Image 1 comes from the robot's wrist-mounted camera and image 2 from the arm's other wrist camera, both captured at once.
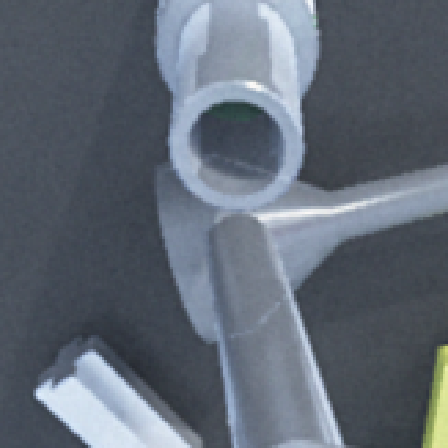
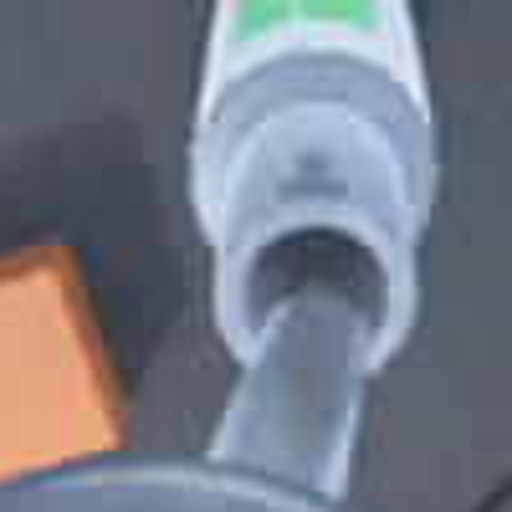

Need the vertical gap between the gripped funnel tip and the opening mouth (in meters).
0.019
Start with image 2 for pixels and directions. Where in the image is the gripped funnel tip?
[316, 343]
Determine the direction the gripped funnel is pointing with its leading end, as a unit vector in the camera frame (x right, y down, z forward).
[0.20, -0.41, 0.89]
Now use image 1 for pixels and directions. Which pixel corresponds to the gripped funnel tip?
[239, 246]
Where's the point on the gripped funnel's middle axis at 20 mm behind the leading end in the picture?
[261, 339]
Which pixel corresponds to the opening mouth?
[236, 149]
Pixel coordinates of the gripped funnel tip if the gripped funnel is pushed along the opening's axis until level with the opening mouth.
[239, 172]
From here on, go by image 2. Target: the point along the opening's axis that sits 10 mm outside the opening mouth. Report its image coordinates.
[315, 339]
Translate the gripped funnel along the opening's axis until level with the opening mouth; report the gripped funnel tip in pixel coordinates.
[315, 262]
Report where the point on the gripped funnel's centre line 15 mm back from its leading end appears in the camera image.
[292, 419]
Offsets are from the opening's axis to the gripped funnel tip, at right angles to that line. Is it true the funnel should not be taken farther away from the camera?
No
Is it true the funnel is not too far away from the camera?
Yes
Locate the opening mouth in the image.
[315, 297]
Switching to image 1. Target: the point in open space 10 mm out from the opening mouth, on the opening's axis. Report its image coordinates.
[236, 184]
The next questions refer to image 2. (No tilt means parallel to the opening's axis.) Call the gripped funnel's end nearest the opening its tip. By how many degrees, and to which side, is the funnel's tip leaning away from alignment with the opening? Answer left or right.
6 degrees, right
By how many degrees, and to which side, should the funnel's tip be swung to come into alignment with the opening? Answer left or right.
6 degrees, left
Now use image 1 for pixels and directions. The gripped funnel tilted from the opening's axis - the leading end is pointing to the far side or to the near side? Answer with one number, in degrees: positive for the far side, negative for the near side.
1
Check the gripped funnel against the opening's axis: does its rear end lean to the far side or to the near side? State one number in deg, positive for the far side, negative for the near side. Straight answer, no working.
-1
